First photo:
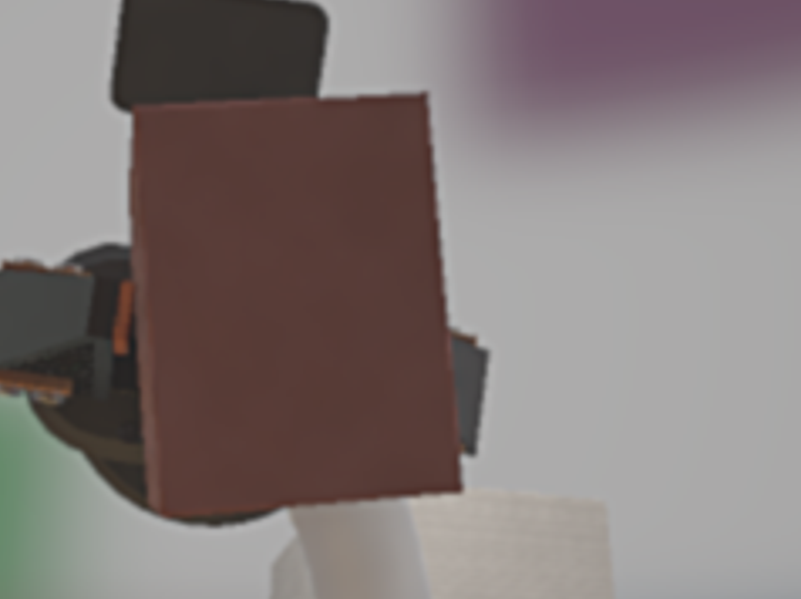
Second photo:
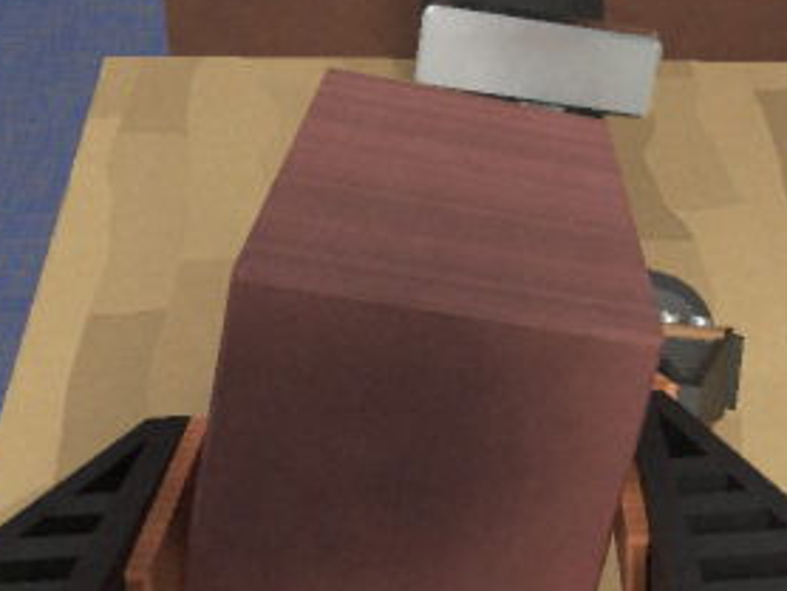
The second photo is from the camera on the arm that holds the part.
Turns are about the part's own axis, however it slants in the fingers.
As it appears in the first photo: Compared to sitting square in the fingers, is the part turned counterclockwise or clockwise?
counterclockwise

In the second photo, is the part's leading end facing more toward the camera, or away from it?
away
